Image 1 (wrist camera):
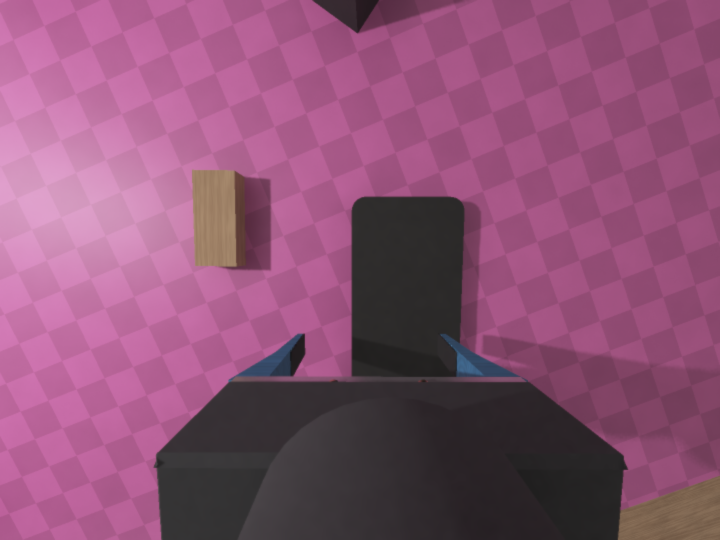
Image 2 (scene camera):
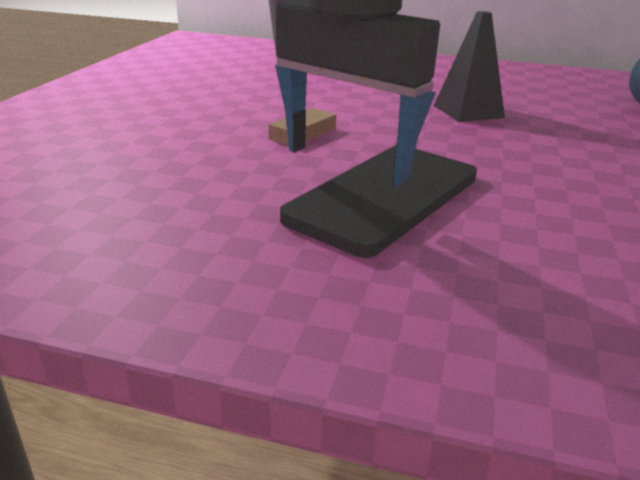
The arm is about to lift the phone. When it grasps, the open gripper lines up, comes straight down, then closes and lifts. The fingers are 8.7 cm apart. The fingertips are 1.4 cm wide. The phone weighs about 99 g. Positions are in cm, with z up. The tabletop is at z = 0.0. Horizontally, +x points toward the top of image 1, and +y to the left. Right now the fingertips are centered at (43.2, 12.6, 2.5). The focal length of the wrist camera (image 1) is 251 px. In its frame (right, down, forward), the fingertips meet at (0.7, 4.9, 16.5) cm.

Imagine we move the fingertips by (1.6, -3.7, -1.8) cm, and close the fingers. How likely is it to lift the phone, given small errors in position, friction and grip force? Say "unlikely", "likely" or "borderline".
unlikely
